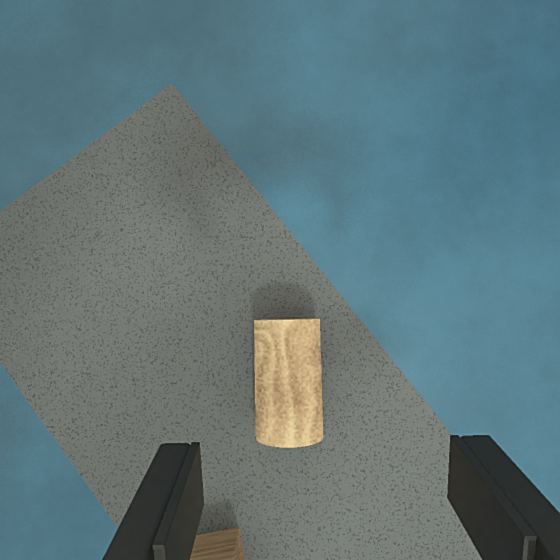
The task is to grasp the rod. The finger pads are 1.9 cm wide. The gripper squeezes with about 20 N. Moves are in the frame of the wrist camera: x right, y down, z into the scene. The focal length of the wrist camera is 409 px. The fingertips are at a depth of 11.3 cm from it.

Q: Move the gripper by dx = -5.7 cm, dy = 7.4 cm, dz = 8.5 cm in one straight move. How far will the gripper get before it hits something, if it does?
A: All the way

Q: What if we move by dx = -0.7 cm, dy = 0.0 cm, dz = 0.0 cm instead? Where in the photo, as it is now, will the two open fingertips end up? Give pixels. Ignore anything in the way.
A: [178, 472] and [424, 466]

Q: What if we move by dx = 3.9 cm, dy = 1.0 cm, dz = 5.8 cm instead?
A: [322, 432] and [485, 428]
